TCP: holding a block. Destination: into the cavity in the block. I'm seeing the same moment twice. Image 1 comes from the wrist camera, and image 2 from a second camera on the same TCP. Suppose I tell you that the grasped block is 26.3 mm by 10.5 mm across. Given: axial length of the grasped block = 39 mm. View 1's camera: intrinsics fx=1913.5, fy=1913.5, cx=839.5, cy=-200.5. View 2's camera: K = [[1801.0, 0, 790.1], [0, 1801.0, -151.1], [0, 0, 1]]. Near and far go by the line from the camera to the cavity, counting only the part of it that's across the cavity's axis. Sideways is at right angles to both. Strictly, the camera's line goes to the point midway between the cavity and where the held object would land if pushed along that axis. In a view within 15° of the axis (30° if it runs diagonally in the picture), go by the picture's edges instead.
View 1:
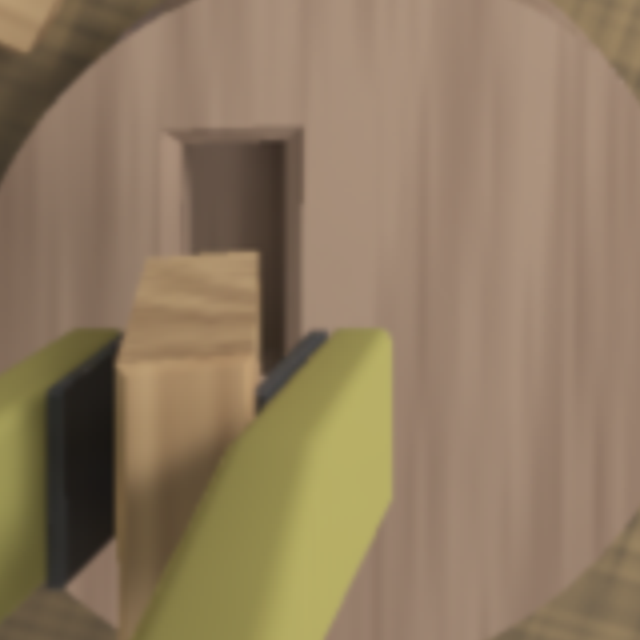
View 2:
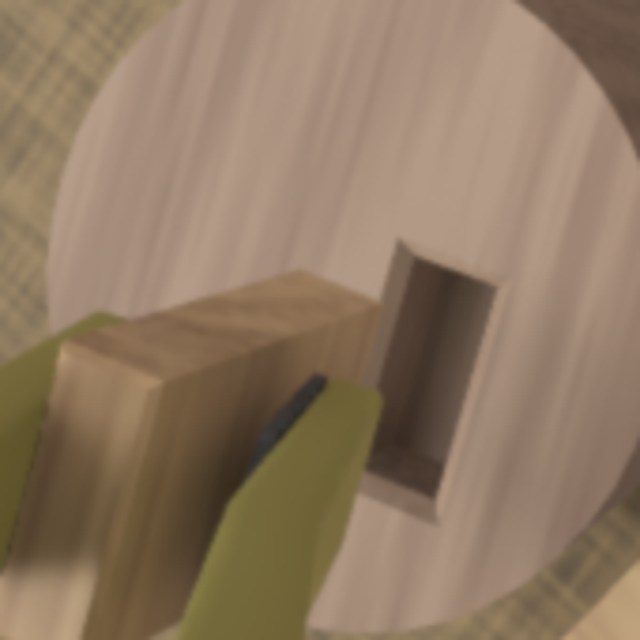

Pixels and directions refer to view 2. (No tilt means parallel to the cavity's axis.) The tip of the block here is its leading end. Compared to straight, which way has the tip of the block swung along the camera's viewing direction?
Toward the camera
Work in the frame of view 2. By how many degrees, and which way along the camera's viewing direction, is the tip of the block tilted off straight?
3° toward the camera
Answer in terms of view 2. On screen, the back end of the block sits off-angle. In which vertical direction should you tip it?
Down
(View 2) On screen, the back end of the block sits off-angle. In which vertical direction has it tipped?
Up
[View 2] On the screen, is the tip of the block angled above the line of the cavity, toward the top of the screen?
No
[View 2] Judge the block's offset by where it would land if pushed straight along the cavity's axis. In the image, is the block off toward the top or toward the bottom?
Top
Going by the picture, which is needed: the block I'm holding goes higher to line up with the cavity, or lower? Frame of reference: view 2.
lower
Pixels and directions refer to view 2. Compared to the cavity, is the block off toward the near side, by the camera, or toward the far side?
Toward the near side, 3.7 mm.
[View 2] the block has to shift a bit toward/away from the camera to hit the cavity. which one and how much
away, 3.7 mm
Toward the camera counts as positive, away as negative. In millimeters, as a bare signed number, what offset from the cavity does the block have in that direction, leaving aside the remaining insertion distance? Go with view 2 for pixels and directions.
3.7
